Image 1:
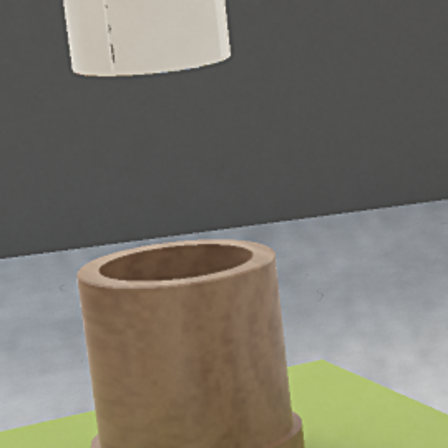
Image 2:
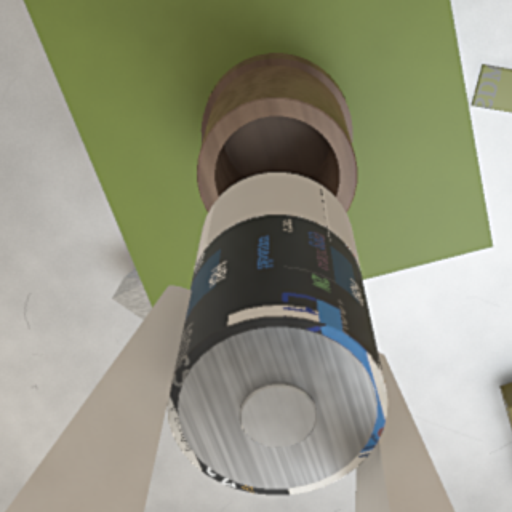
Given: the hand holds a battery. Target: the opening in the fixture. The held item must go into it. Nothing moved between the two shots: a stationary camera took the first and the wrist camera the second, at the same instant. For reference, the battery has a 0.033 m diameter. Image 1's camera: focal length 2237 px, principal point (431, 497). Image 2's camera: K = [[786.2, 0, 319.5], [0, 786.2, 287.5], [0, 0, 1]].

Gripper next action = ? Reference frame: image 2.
It's lined up and straight, so slide it straight in.

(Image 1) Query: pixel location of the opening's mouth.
(176, 262)

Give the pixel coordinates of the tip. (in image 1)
(152, 63)

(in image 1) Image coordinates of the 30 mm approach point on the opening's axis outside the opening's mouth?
(159, 123)

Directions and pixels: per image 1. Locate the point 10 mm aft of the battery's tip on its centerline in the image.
(146, 15)

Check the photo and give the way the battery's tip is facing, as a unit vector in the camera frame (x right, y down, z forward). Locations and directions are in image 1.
[0.08, 0.94, 0.33]

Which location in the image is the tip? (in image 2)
(277, 244)

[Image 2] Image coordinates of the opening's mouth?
(277, 177)

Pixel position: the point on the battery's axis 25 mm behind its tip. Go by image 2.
(278, 298)

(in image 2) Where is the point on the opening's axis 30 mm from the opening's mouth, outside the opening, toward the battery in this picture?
(277, 221)

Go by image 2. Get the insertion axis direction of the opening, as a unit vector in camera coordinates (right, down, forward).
[-0.05, -0.46, 0.89]

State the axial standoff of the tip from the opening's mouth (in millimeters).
42.5

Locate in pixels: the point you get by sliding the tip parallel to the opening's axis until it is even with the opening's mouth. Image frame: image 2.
(277, 177)

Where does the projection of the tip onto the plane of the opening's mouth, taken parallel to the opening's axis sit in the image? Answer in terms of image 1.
(176, 262)
